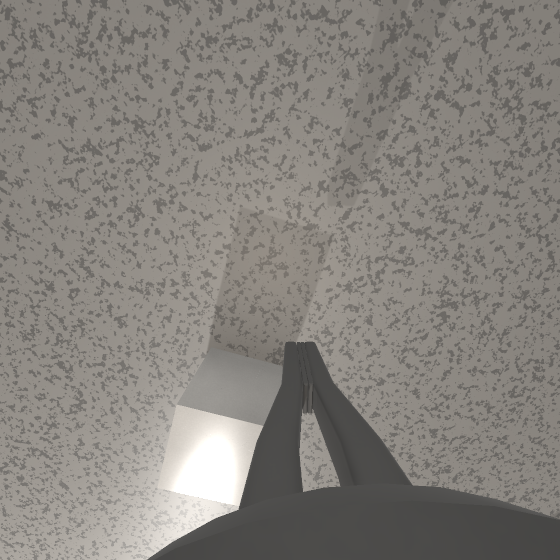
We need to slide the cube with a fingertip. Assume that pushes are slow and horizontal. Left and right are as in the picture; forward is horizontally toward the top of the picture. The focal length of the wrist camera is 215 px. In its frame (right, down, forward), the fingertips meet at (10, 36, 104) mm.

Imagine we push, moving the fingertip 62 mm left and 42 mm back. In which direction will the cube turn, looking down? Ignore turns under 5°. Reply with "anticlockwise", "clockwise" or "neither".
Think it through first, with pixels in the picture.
The push goes from (300, 353) to (180, 425).
In the picture, it goes mostly left.
The center of mass is at (230, 416). Projected to the push's height, it's at (222, 444).
The push's line passes above the center of mass.
Pushing left, above the center of mass, turns it counterclockwise.
Answer: anticlockwise

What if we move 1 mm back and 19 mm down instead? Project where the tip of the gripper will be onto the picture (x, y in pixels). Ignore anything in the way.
(296, 337)

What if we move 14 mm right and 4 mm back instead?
(327, 361)

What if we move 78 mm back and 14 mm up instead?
(299, 510)

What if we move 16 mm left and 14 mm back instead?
(267, 378)
